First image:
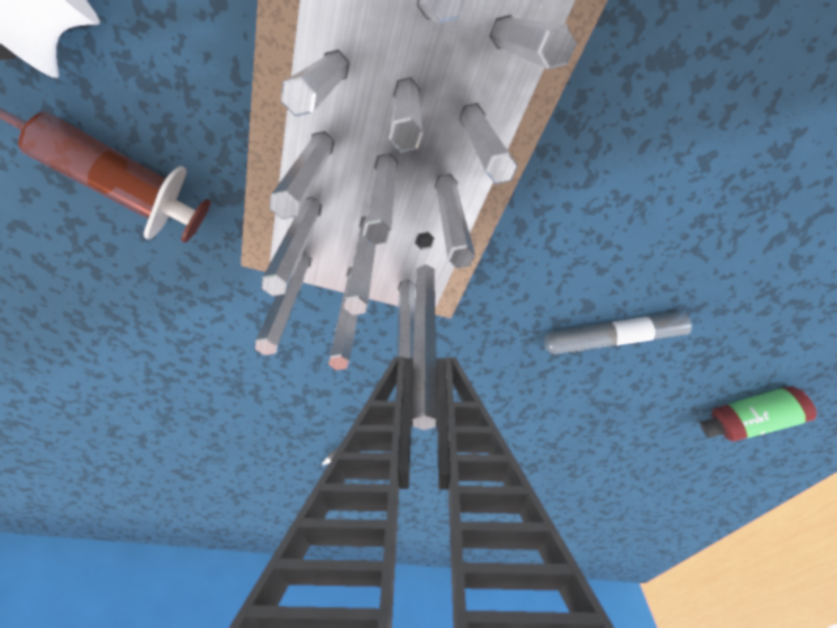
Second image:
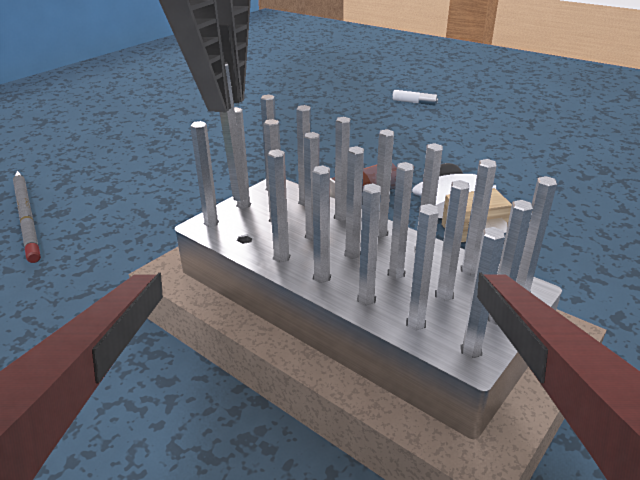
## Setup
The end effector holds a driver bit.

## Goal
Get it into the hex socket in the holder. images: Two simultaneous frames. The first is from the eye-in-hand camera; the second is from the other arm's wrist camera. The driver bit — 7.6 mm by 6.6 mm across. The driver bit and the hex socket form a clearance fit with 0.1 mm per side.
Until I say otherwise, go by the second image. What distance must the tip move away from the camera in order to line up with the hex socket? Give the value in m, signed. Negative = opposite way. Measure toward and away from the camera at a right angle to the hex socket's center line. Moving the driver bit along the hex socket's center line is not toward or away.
-0.0007
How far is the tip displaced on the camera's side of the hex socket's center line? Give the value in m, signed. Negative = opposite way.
-0.0007
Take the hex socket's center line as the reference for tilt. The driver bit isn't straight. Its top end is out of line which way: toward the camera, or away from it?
away
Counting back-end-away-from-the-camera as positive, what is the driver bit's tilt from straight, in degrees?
4 degrees
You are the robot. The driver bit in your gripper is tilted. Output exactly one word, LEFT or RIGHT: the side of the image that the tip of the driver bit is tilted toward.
RIGHT
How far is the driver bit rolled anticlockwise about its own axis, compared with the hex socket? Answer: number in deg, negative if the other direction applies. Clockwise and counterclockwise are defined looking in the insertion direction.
+19
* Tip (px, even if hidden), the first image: (425, 271)
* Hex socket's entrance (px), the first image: (424, 241)
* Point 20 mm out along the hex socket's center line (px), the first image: (426, 266)
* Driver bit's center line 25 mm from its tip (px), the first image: (425, 318)
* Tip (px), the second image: (240, 198)
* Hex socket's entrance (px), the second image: (244, 239)
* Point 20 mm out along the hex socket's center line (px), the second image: (241, 204)
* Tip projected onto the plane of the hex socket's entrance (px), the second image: (244, 238)
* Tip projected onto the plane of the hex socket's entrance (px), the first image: (423, 242)
